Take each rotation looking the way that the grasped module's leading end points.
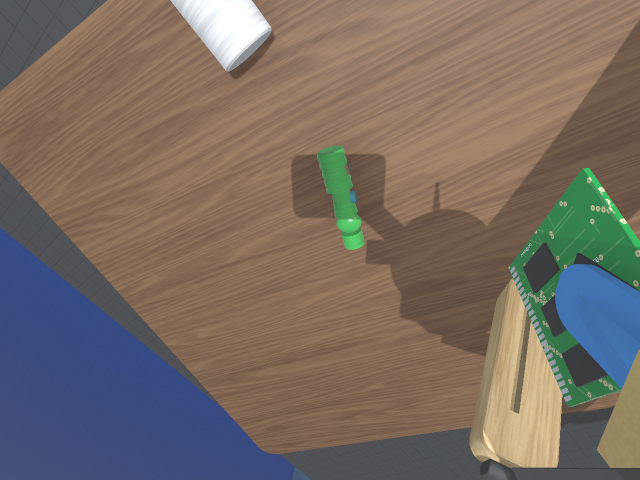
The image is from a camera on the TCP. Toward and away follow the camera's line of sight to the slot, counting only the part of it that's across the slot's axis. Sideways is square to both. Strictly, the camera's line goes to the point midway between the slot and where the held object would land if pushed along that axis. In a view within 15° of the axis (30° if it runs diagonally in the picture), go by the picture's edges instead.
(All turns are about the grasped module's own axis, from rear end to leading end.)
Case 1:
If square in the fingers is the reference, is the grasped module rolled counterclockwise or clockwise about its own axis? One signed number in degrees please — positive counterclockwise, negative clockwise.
+5
